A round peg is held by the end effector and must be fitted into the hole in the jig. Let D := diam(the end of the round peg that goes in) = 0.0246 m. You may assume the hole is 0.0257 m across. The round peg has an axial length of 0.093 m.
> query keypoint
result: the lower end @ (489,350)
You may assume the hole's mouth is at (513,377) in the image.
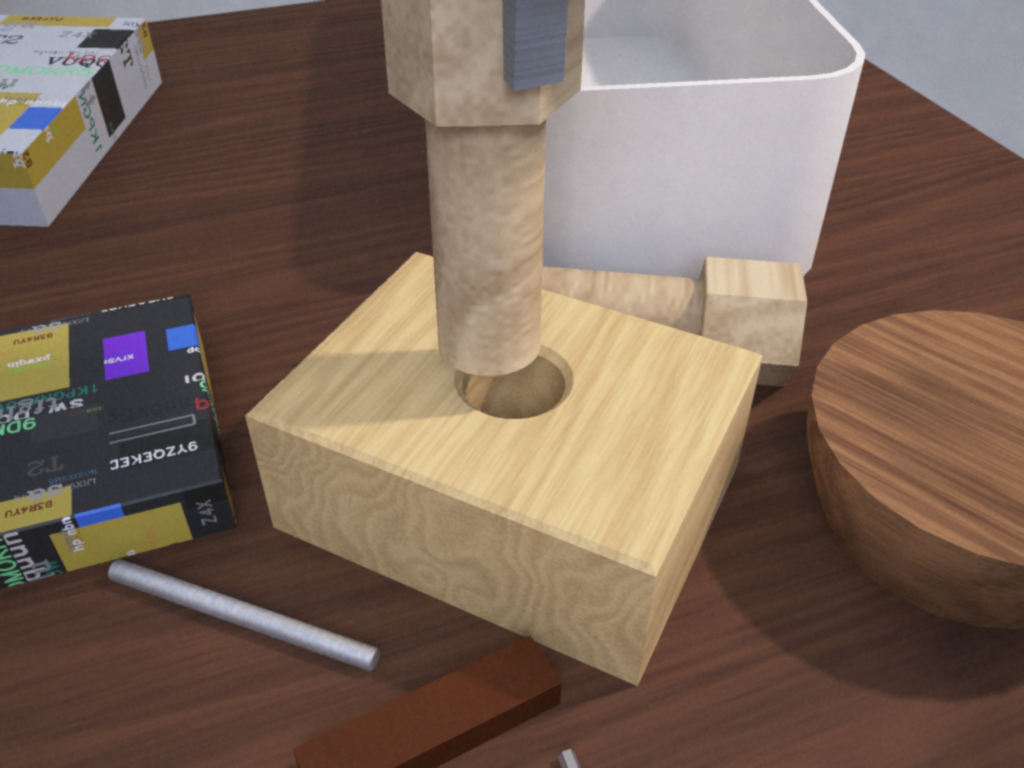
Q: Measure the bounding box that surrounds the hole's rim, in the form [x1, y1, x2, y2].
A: [462, 345, 565, 413]

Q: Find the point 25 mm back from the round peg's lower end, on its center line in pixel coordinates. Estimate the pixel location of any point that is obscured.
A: (488,261)

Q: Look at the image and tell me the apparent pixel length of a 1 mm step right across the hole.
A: 4.0

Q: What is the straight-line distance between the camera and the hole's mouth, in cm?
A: 23.5 cm

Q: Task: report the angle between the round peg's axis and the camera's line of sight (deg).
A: 53.4

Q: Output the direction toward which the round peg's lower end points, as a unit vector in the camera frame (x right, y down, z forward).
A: [0.00, 0.78, 0.62]

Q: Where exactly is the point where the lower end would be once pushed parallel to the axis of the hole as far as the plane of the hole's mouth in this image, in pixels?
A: (490,377)

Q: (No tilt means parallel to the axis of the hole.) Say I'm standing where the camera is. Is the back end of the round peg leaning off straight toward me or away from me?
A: Away

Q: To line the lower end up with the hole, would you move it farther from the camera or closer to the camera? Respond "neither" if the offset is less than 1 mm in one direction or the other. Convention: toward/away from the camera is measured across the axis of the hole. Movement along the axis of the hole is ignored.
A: neither

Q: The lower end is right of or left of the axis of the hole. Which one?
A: left
